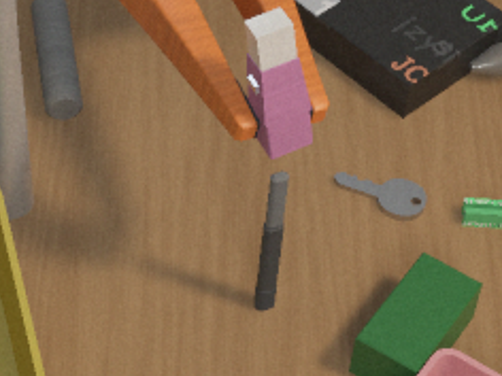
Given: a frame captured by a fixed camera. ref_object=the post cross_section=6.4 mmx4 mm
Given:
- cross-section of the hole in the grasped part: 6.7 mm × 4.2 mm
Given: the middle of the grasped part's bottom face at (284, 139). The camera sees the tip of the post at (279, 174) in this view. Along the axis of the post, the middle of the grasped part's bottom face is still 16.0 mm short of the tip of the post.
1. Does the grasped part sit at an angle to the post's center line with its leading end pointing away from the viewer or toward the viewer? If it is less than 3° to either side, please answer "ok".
ok
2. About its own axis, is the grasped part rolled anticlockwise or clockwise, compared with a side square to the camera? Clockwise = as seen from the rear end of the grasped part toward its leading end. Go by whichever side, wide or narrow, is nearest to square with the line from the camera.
anticlockwise
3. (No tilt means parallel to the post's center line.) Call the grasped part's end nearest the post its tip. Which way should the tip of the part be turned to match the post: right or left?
Left
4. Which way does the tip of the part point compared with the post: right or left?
Right
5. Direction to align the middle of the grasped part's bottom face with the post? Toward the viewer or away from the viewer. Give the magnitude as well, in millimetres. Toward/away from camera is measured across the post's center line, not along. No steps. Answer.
1.2 mm toward
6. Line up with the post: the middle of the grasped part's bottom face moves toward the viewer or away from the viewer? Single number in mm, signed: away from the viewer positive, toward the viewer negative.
-1.2
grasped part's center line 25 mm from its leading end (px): (276, 84)
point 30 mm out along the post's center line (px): (287, 112)
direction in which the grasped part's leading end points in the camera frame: [0.09, 0.69, 0.72]
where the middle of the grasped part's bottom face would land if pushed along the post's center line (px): (280, 172)
